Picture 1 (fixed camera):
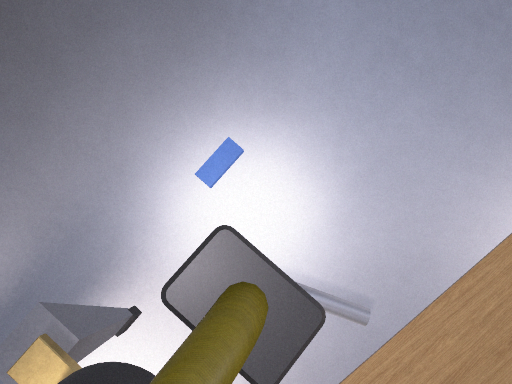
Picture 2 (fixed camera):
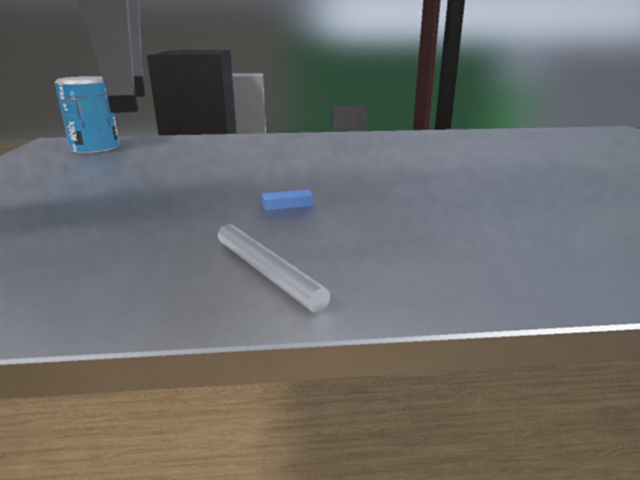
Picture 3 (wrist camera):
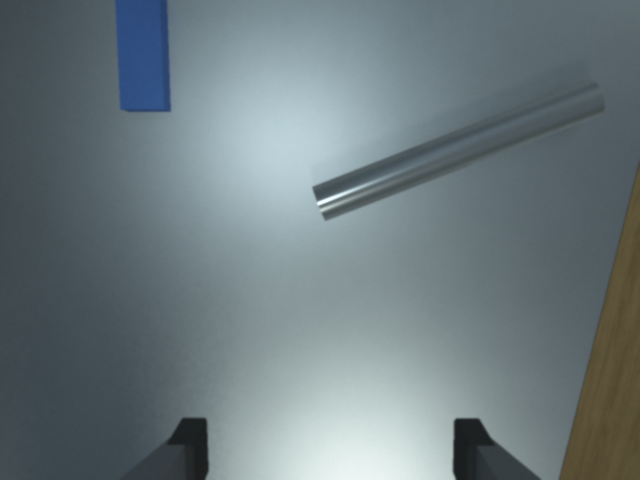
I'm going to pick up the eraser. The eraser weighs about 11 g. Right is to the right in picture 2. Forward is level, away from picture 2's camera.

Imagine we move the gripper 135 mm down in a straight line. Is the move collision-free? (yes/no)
no
